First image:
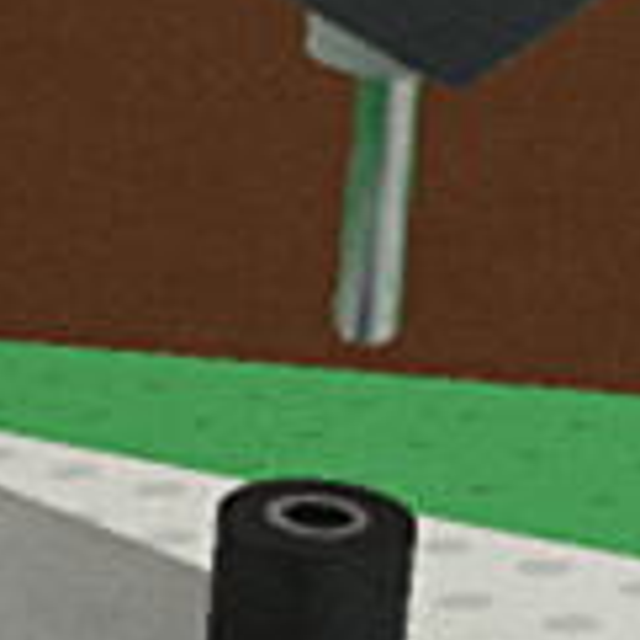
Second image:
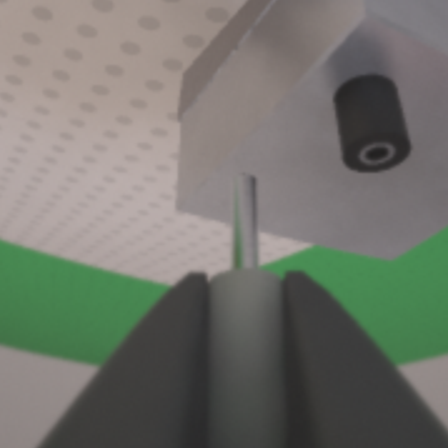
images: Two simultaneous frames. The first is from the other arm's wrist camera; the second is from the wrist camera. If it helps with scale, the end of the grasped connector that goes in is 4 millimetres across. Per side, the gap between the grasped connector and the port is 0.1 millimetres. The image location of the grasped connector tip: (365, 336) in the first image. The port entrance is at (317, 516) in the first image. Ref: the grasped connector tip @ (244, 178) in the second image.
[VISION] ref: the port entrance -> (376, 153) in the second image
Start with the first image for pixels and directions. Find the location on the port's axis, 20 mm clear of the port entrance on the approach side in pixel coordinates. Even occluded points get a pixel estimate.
(348, 181)
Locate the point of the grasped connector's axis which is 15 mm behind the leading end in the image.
(387, 103)
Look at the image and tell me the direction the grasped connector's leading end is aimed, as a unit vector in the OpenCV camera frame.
[-0.11, 0.91, 0.40]
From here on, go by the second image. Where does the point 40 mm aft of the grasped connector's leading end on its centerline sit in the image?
(247, 433)
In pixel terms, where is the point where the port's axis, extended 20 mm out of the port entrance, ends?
(396, 263)
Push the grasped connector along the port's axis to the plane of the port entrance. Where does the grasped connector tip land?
(244, 160)
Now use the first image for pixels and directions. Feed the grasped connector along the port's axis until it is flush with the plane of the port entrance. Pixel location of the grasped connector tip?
(360, 388)
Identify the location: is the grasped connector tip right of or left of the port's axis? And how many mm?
Right, 1.8 mm
